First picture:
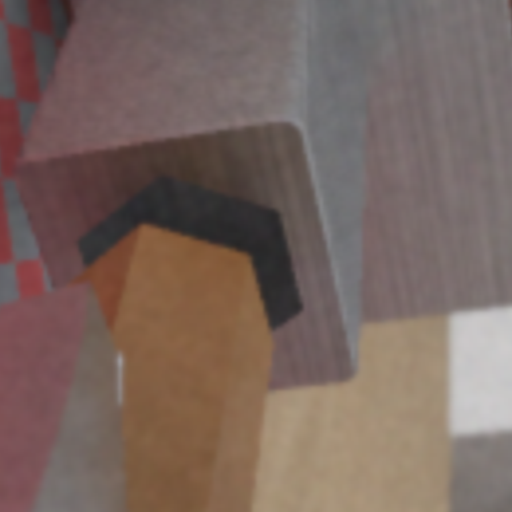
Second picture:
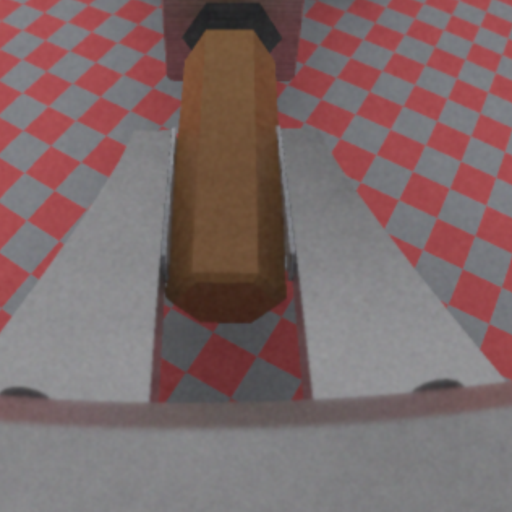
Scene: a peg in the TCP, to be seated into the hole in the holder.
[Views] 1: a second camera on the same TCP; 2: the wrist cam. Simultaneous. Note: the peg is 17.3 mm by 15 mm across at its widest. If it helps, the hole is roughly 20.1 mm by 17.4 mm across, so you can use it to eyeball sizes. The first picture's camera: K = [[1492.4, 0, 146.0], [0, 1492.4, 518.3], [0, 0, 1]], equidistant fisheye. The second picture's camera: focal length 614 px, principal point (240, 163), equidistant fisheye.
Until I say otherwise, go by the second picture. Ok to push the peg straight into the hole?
Yes. It's lined up and straight, so guide it straight in.
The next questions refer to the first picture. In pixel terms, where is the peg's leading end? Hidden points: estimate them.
(172, 307)
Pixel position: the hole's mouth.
(190, 275)
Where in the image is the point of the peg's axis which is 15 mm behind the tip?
(147, 421)
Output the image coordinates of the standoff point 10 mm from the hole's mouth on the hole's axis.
(177, 347)
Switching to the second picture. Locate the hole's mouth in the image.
(232, 37)
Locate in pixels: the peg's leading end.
(229, 57)
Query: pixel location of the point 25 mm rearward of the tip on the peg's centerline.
(228, 157)
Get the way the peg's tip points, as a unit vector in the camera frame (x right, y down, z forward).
[0.00, -0.78, 0.63]
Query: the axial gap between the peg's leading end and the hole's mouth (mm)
5.1
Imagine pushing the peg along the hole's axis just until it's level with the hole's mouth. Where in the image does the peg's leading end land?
(229, 40)
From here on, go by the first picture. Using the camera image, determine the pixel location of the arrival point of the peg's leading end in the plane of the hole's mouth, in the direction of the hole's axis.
(179, 272)
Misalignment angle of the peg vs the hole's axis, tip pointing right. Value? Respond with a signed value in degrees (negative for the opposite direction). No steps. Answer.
1
